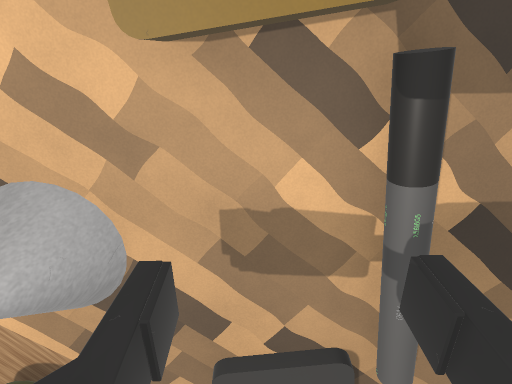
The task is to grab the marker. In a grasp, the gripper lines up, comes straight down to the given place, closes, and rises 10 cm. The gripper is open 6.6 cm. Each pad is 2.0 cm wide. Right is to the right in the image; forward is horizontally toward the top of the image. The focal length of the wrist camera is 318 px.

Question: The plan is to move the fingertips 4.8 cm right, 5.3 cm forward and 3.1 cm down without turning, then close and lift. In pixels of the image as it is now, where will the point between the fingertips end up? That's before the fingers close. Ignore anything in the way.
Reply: (440, 82)

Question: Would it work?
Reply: Yes.

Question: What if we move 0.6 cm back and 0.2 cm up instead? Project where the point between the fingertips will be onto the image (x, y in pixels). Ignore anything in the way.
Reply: (289, 306)
